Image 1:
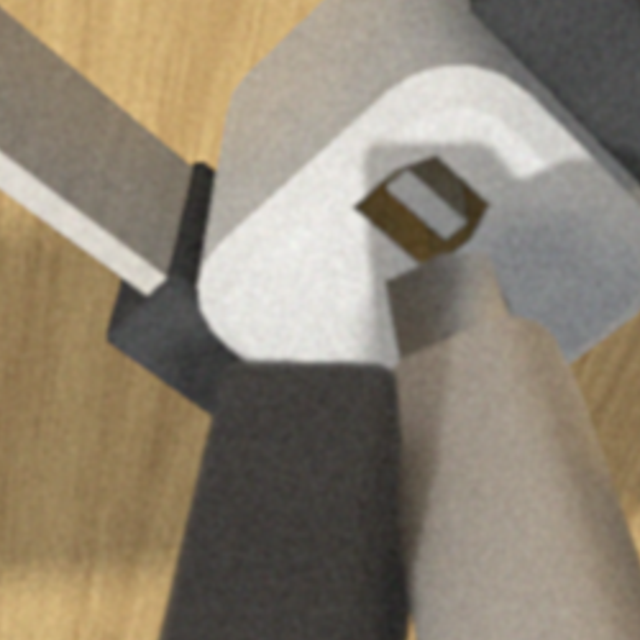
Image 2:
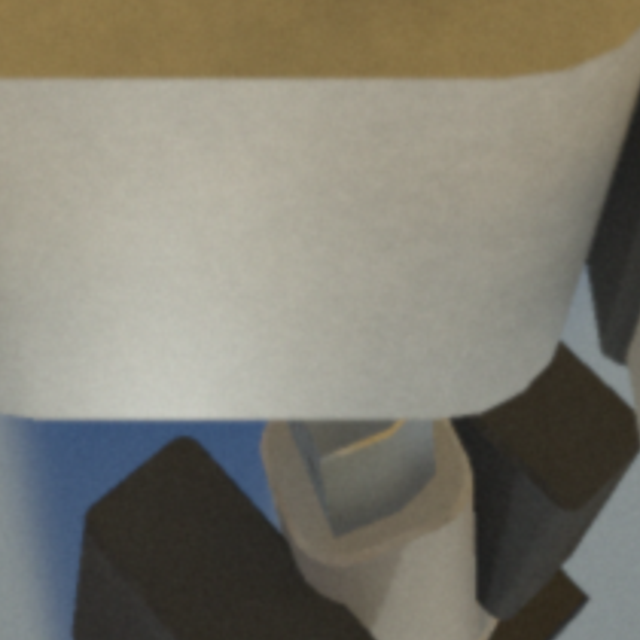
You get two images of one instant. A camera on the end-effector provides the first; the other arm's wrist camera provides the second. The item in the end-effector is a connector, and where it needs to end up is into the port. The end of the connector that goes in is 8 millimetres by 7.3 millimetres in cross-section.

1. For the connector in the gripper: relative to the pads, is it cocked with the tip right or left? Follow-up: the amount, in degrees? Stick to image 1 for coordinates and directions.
left, 11°
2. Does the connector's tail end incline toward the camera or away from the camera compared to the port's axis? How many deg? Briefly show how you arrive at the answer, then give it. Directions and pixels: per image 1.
Tip at (455, 301)
30 mm back along its center line: (530, 590)
If it were straight, that would be at (476, 621)
The difference has a component of 24.9 px toward the camera
At about 12.41 px/mm, that's 24.9 / 12.41 = 2.0 mm
Its tail end leans asin(2.0 / 30) = 4° that way, so its tip points away from the camera
So: toward, 4°
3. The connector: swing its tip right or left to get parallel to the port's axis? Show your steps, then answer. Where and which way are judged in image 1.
Tip at (455, 301)
30 mm back along its center line: (530, 590)
If it were straight, that would be at (476, 621)
The difference has a component of 55.8 px right
At about 18.35 px/mm, that's 55.8 / 18.35 = 3.0 mm
Its tail end leans asin(3.0 / 30) = 6° that way, so its tip points left
So: right
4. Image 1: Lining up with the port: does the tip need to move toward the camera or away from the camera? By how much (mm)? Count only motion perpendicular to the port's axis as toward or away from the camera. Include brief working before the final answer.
Image 1: tip at (455, 301), port at (427, 210)
Image 2: tip at (351, 375), port at (337, 285)
Let g be the gap along the axis, d the offset away from image 1's camera, and s the offset to the right in image 1
s ≈ 1.7 mm
In image 1 it looks 6.3 mm out along the axis: 0.53 g + 0.85 d - 0.01 s = 6.3
In image 2 it looks 5.0 mm out along the axis: 0.48 g - 0.58 d - 0.66 s = 5.0
Solving: g = 12.4 mm, d = -0.3 mm
So: away, 0.3 mm
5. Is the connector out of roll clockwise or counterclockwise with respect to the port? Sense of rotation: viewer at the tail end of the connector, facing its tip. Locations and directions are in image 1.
clockwise
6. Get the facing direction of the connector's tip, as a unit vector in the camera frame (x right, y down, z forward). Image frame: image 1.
[-0.18, -0.62, 0.76]
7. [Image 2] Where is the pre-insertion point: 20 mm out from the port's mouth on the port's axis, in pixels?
(321, 446)
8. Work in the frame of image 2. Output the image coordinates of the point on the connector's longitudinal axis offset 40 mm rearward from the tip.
(386, 604)
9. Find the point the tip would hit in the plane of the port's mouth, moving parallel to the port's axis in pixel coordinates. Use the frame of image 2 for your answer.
(364, 269)
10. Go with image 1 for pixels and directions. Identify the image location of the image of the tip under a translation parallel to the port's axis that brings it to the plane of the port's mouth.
(449, 206)
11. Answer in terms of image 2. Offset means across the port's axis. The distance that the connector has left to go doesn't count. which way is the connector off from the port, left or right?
right
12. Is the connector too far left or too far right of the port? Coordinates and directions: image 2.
right
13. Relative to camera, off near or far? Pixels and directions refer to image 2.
Far
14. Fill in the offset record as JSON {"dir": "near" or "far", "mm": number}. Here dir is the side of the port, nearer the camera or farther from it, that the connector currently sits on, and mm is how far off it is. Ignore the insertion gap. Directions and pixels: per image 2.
{"dir": "far", "mm": 1.1}
